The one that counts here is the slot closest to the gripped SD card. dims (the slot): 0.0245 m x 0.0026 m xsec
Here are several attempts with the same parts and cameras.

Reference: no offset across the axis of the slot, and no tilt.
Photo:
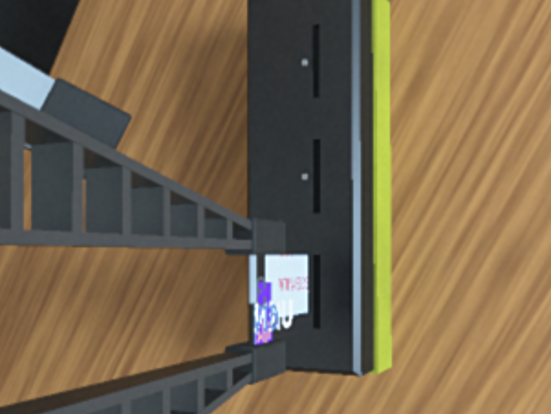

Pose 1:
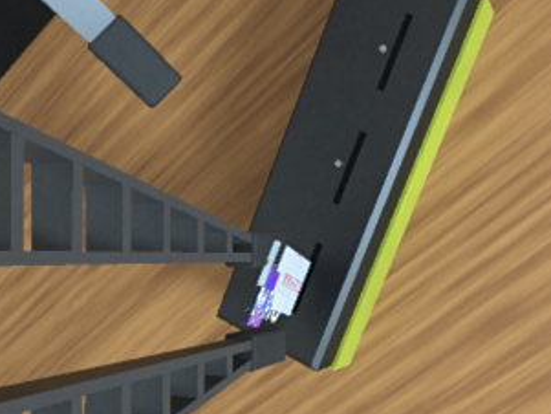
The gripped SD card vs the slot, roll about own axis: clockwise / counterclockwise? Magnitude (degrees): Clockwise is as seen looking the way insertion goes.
Counterclockwise, 5 degrees

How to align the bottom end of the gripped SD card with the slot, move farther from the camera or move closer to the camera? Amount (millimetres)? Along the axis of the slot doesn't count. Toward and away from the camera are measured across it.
Closer, 2.1 mm

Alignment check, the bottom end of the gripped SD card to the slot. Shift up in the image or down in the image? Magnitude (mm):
Up, 5.6 mm

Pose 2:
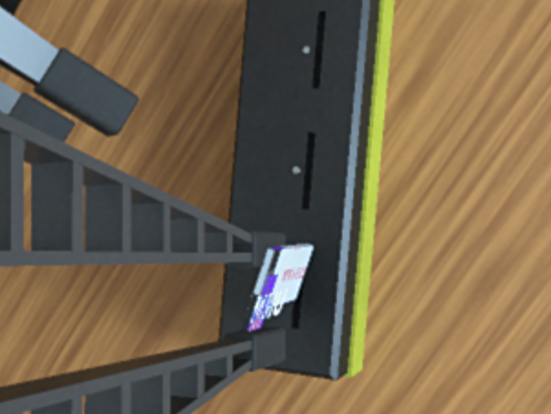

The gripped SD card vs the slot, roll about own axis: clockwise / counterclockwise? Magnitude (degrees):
Clockwise, 15 degrees

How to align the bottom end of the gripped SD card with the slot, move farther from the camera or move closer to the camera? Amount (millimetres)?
Farther, 0.8 mm

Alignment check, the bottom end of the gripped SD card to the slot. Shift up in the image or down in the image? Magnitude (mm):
Down, 3.2 mm

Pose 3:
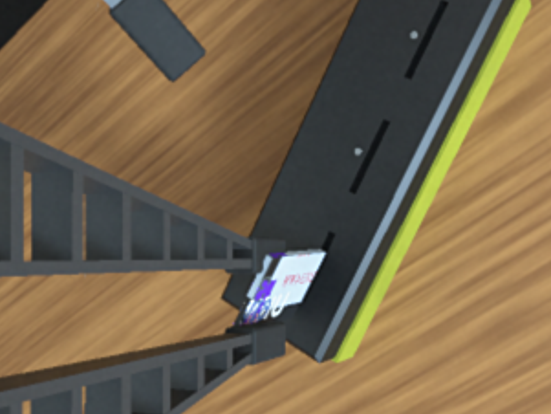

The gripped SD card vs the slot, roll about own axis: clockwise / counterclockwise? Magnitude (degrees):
Clockwise, 2 degrees

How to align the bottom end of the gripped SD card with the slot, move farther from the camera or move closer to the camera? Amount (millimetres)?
Closer, 3.0 mm

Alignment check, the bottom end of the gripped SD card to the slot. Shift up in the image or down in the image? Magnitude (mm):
Up, 5.2 mm
